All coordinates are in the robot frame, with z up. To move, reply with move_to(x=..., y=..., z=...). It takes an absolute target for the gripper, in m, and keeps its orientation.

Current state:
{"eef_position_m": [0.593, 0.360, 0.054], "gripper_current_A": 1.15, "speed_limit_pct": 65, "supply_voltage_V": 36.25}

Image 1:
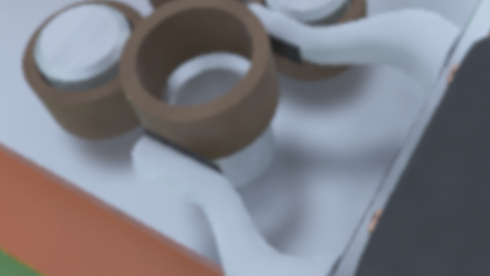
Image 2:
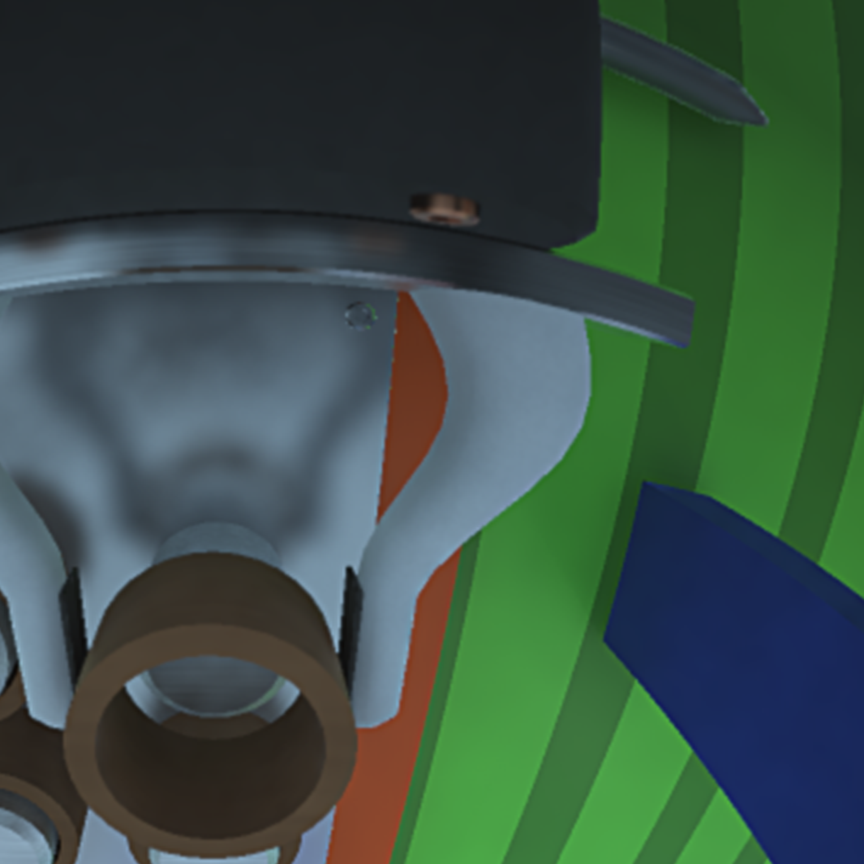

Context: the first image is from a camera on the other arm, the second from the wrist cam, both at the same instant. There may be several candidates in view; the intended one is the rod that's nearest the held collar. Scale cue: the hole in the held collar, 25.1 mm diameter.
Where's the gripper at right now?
[0.593, 0.360, 0.054]
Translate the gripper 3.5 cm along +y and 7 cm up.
move_to(x=0.593, y=0.395, z=0.124)
